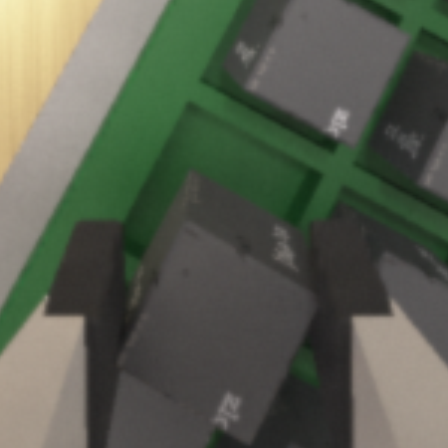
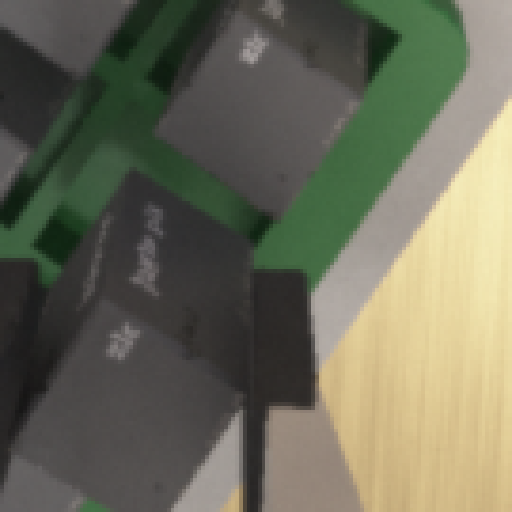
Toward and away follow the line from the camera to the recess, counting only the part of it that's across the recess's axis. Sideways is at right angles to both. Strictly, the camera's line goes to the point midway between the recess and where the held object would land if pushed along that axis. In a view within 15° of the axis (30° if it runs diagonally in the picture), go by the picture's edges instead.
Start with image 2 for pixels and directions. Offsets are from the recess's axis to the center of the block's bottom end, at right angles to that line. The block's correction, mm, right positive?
-1.3 mm
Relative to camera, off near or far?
Near
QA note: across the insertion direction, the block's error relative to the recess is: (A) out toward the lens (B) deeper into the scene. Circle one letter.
A
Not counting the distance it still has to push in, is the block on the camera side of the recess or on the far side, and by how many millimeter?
On the camera side, 3.5 mm.
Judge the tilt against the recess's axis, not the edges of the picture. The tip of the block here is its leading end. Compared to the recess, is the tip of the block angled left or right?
Left.
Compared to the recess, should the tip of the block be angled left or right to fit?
Right.
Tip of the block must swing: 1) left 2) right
2
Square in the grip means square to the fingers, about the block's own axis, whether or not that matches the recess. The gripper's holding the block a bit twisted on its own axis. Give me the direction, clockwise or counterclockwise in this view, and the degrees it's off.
Clockwise, 29°
